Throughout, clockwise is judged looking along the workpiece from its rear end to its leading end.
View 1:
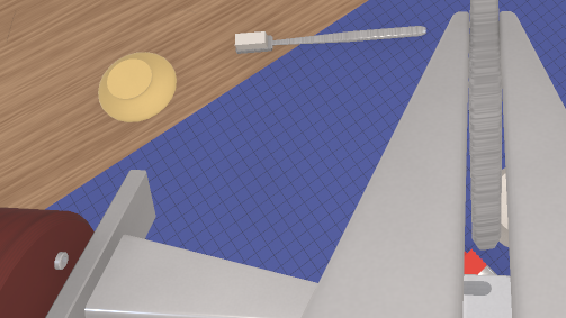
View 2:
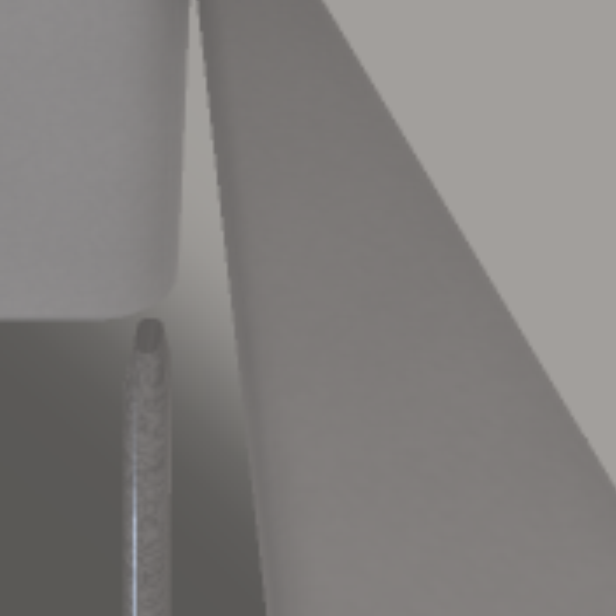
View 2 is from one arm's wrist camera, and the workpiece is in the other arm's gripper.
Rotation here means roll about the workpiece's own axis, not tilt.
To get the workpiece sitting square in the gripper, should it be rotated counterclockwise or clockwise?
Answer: clockwise

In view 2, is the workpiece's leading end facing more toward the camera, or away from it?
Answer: toward
